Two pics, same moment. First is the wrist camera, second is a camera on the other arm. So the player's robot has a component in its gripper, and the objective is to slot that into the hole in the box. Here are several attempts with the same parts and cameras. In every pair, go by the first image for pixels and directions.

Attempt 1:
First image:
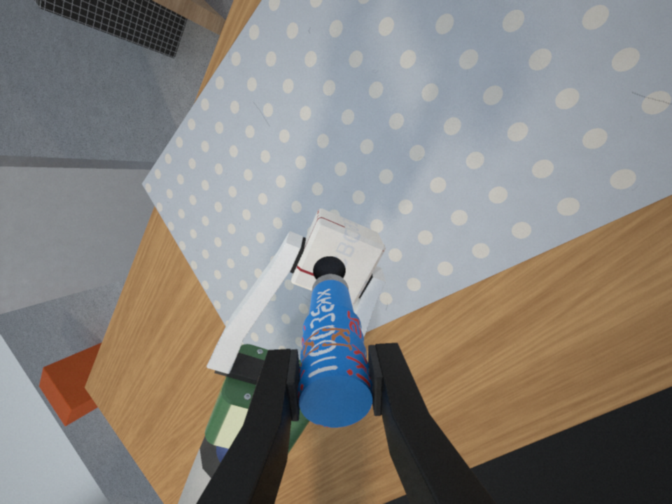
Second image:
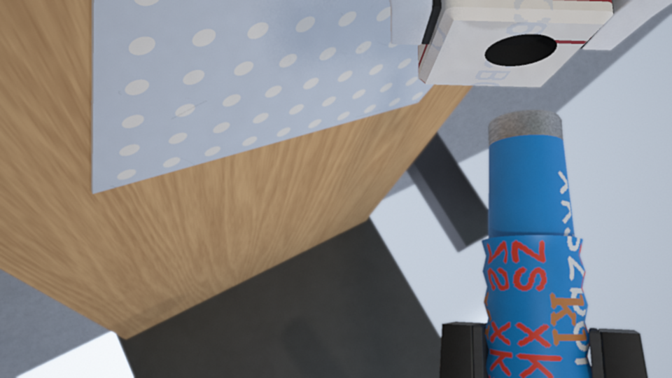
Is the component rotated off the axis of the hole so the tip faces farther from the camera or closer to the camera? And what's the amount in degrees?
0°

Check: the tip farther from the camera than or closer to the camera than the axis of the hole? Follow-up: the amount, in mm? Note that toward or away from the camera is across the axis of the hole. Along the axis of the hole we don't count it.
0.0 mm

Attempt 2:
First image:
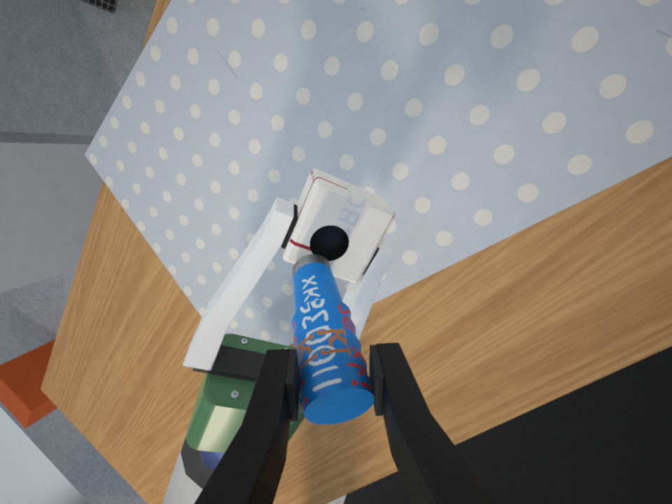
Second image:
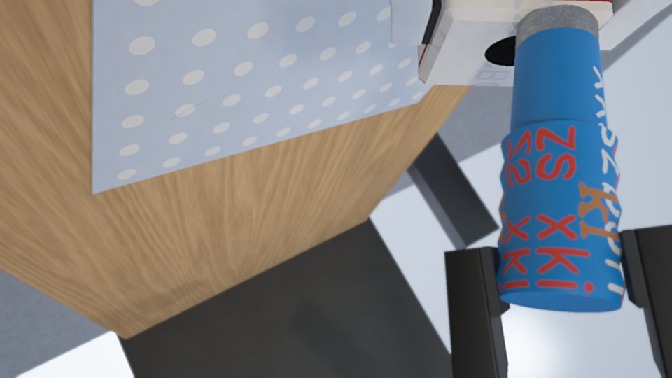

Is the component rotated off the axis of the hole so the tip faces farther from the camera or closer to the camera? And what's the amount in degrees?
closer, 10°

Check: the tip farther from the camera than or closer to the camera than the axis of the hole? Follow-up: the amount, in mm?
farther, 11.0 mm

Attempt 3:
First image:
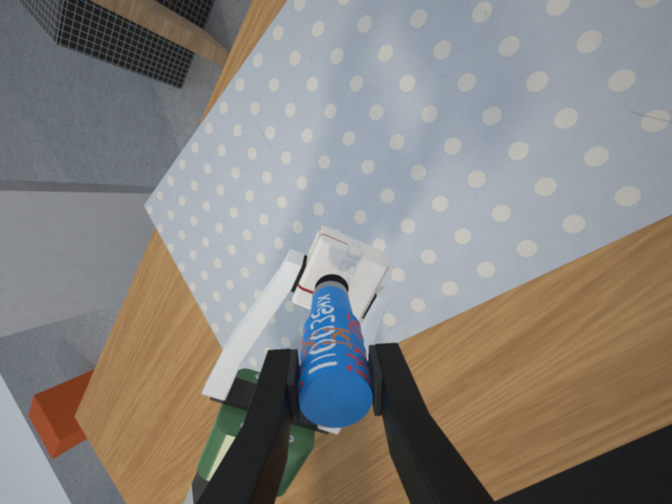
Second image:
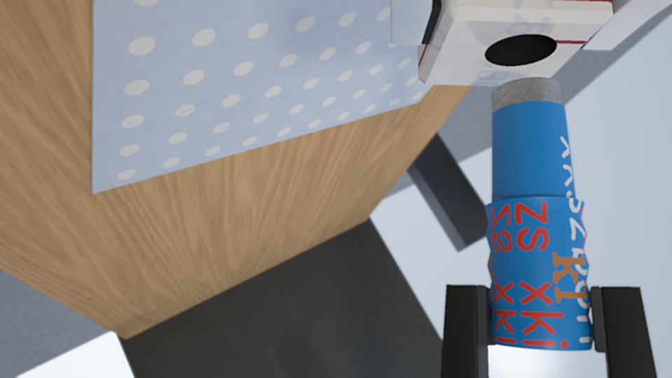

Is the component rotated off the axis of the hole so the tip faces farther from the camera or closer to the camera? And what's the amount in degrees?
0°

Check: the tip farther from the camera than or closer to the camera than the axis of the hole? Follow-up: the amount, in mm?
closer, 1.7 mm

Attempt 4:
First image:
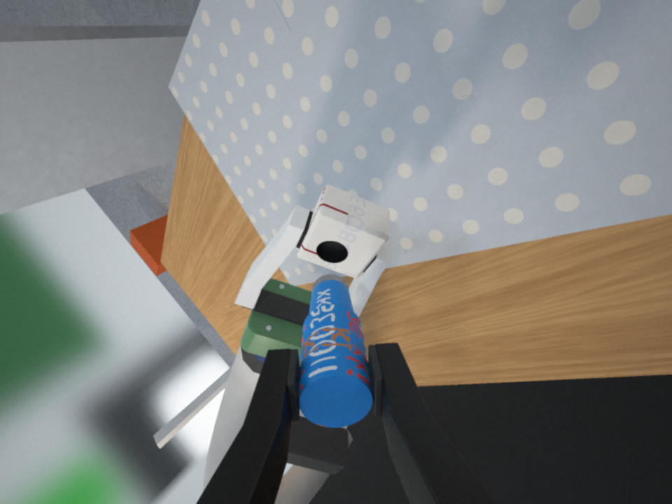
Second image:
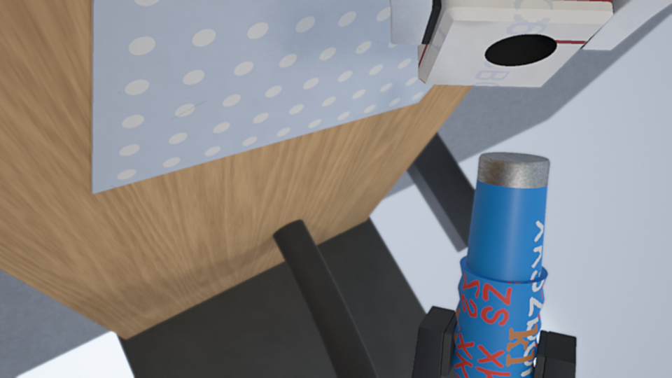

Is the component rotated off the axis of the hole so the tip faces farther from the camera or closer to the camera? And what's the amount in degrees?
farther, 24°

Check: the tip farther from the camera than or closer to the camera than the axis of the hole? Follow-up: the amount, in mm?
closer, 4.0 mm

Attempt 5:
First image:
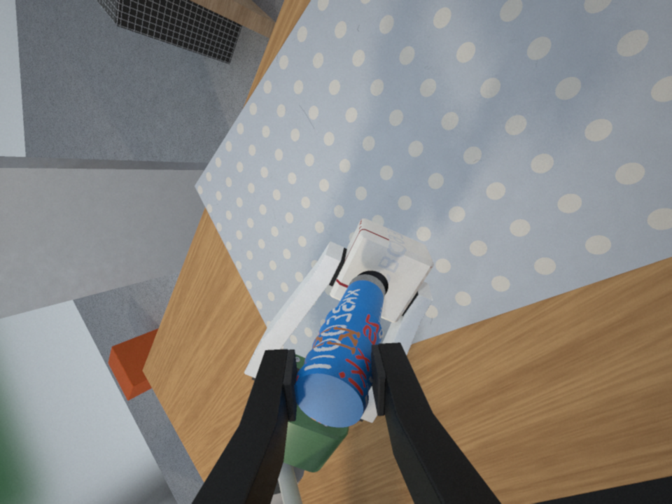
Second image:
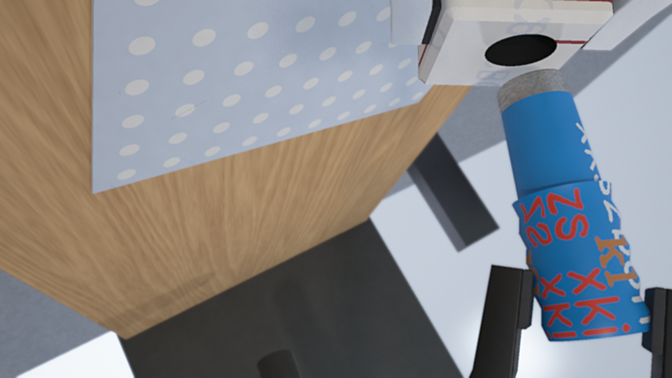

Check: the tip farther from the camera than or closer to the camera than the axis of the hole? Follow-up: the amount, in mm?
closer, 3.2 mm

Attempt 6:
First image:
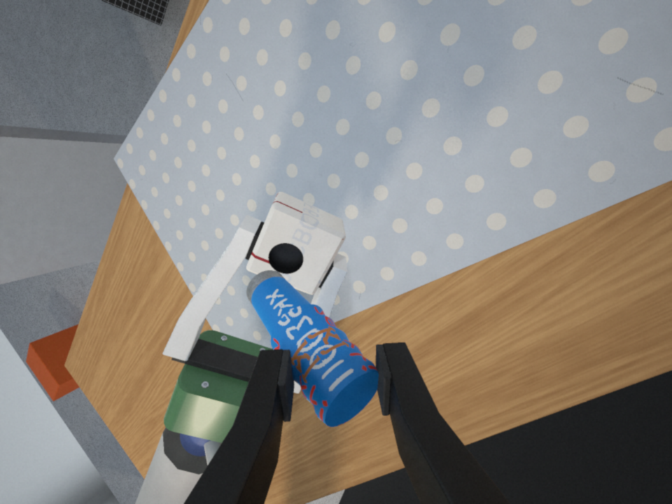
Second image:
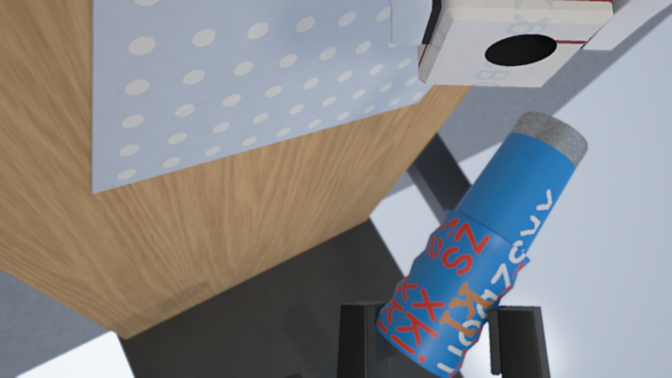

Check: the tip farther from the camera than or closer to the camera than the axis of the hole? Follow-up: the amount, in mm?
farther, 3.8 mm
